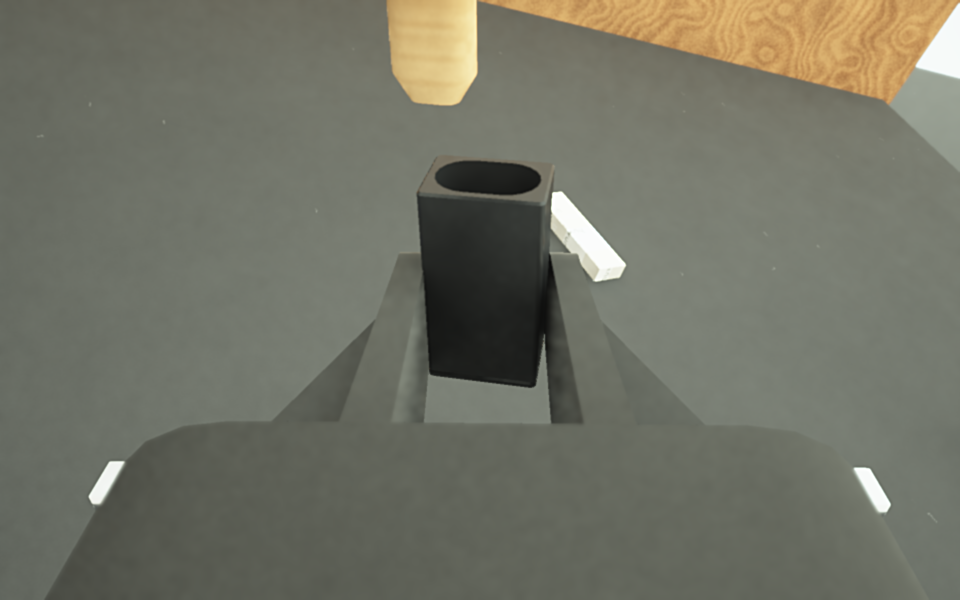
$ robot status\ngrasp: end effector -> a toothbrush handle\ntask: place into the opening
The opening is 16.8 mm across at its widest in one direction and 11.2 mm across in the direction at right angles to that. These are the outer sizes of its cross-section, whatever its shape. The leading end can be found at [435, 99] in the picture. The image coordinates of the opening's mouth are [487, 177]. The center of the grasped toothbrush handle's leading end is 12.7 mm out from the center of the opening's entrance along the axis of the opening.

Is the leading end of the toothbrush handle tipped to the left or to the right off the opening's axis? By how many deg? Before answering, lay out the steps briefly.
Leading end at [435, 99]
10 mm back along its center line: [432, 27]
If it were straight, that would be at [432, 27]
The difference has a component of 0.0 px to the left
At about 7.31 px/mm, that's 0.0 / 7.31 = 0.0 mm
Its back end leans asin(0.0 / 10) = 0° that way
Answer: 0°
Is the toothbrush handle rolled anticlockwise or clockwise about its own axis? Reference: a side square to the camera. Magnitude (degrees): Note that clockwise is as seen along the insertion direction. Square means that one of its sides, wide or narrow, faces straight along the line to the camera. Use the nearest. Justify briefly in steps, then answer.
Across its leading end, its midline runs from [412, 97] to [459, 101]
Square to the camera, that would run from [410, 100] to [460, 98]
So it's rolled about 18° clockwise
Answer: 18° clockwise
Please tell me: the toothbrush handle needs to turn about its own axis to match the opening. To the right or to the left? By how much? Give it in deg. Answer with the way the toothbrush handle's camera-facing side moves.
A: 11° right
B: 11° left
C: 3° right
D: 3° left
C
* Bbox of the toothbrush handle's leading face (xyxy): [411, 93, 460, 105]
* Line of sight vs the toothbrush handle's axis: 70°
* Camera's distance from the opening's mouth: 10.9 cm
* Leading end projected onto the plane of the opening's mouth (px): [439, 178]
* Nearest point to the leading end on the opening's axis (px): [487, 98]
